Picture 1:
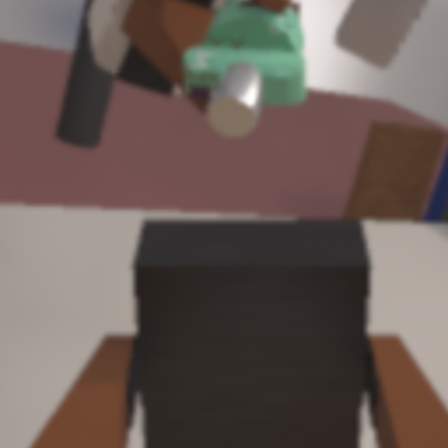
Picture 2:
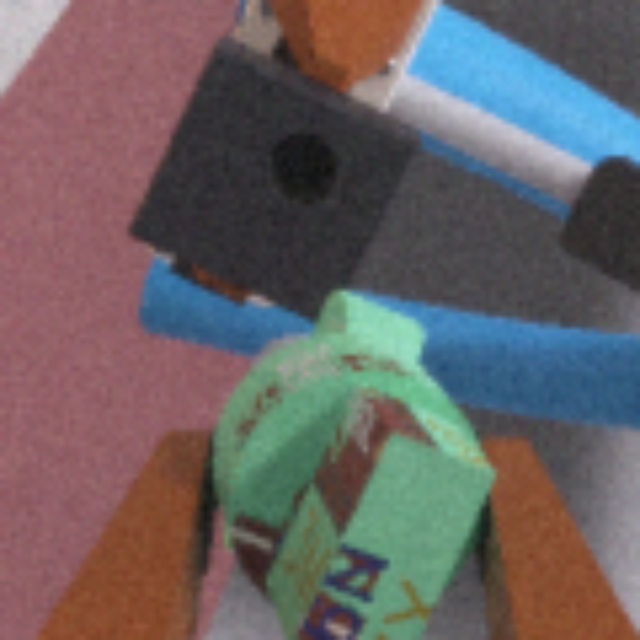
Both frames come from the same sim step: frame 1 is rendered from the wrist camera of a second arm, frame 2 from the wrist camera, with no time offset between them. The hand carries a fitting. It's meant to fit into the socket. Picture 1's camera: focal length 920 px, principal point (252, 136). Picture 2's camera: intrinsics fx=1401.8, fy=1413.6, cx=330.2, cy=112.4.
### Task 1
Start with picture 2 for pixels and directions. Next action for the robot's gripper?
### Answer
Swing the fitting's back end 12° left and 4° down in the image, pivoting on its leading end. Shift the fitting 0.0013 m left and 0.0132 m up in the image. Then push it straight in.
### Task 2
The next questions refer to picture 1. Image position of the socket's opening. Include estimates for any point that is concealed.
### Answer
(284, 299)
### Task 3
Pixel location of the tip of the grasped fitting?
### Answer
(231, 117)
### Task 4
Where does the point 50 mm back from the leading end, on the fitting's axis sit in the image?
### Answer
(261, 25)
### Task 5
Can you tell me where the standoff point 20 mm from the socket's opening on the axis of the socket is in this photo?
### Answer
(282, 242)
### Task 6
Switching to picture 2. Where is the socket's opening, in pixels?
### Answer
(302, 169)
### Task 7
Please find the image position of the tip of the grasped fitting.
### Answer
(293, 380)
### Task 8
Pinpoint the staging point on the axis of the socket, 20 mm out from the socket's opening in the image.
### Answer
(298, 195)
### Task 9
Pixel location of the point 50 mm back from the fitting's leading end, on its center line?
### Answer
(378, 534)
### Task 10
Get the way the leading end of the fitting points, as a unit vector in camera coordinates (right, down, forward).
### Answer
[-0.19, -0.11, 0.98]
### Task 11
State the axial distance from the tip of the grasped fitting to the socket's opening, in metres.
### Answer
0.0681 m
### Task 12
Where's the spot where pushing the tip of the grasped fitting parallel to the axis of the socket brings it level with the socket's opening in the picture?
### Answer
(310, 242)
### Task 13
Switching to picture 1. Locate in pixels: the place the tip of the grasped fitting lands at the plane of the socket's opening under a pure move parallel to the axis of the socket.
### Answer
(221, 266)
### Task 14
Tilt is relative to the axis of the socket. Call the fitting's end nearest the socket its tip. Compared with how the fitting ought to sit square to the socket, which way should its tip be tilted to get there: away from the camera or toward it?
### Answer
Toward it
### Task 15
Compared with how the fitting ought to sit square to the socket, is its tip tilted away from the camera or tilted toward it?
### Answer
Away from the camera
